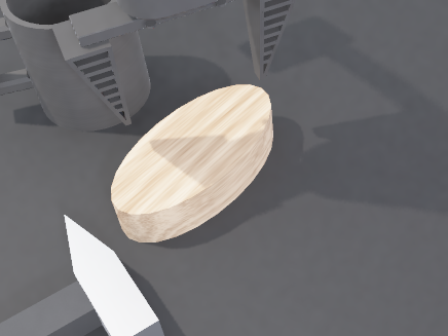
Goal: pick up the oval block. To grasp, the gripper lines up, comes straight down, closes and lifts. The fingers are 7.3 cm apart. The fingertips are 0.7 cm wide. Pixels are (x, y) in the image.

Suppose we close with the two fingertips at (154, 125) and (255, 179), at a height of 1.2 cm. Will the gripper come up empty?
No.
